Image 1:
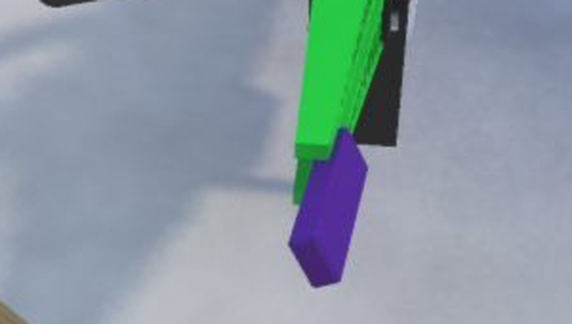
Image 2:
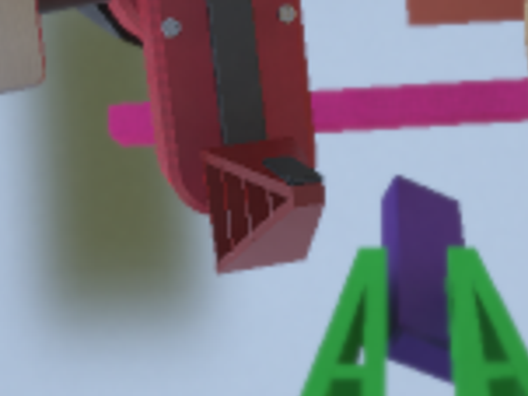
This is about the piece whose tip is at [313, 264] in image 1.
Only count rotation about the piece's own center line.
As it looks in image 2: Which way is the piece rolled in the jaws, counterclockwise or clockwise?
Clockwise
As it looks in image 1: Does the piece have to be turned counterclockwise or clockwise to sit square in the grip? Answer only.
Clockwise
